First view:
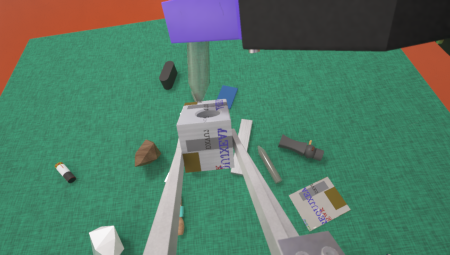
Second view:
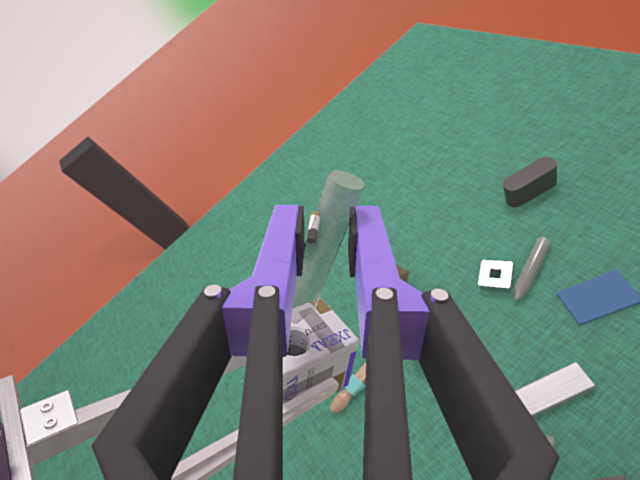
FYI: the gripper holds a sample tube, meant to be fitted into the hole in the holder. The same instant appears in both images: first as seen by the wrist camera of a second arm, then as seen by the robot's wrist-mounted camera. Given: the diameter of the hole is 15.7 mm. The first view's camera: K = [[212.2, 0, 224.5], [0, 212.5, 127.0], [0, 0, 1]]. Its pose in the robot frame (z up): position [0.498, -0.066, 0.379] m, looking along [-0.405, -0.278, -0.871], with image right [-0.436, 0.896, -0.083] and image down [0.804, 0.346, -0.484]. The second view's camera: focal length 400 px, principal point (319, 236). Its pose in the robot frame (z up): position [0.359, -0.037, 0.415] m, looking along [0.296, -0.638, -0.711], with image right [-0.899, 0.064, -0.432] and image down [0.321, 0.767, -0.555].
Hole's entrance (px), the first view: (208, 112)
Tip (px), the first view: (199, 102)
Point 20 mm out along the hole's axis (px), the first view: (204, 82)
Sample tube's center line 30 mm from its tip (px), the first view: (198, 53)
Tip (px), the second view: (294, 321)
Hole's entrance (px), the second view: (293, 340)
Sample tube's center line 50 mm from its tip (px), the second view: (326, 234)
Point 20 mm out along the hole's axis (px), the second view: (297, 309)
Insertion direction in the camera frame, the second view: [-0.11, 0.83, 0.55]
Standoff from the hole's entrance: 6.9 mm
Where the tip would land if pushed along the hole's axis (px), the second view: (293, 331)
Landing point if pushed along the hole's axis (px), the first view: (200, 112)
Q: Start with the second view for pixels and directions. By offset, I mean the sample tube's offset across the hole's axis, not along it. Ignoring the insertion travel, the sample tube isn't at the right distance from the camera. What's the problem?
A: It's too far from the camera.
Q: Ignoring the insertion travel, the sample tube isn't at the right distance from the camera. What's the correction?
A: Bring it closer to the camera.
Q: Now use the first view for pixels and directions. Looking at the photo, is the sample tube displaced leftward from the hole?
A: Yes
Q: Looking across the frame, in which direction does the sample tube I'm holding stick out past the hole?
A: To the left.
